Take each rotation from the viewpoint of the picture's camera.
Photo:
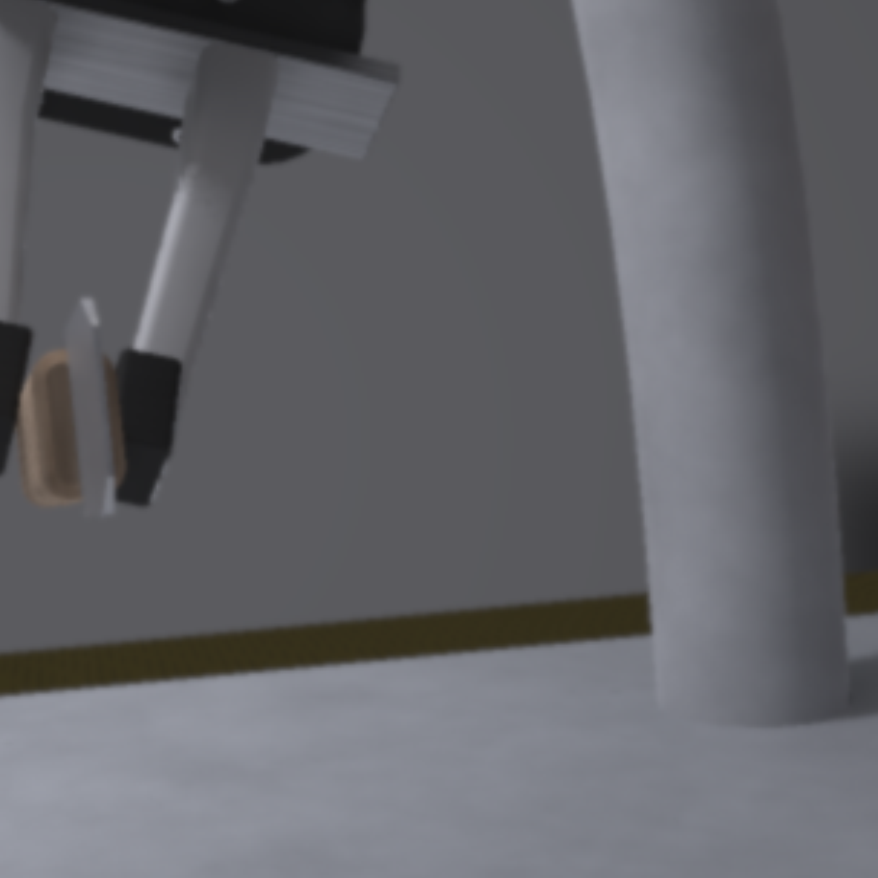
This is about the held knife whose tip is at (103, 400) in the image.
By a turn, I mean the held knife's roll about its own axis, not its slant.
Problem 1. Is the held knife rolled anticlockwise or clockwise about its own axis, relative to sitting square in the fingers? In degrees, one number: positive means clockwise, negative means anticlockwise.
-17
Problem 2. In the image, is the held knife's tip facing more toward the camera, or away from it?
Toward
